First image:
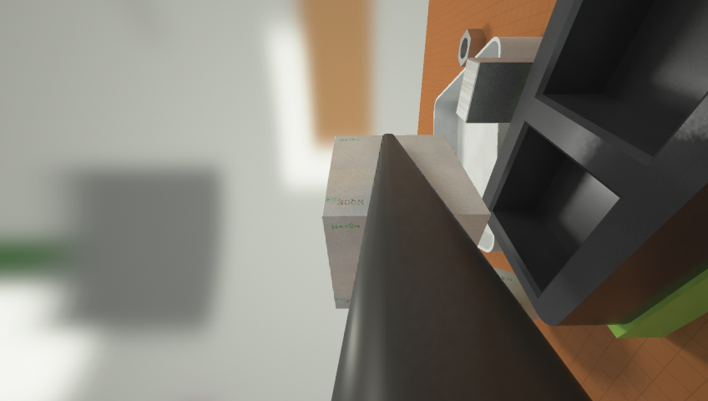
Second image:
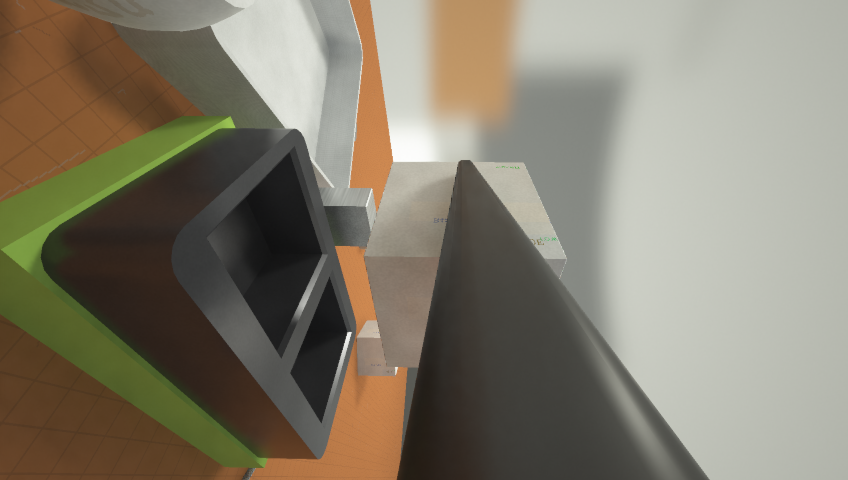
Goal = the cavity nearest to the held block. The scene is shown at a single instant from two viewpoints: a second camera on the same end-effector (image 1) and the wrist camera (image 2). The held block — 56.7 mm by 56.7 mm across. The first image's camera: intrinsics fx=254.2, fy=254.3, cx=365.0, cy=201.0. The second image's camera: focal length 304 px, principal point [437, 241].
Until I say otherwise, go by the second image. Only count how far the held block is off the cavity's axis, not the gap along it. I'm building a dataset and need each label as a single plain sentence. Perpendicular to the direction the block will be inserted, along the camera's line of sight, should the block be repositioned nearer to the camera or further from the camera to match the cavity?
It should be repositioned further from the camera.
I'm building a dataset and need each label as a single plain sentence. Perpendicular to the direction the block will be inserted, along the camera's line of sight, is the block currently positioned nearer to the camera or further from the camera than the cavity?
It is positioned nearer to the camera.
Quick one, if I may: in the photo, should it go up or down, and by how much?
Up, 4.3 mm
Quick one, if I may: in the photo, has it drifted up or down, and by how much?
Down, 4.3 mm
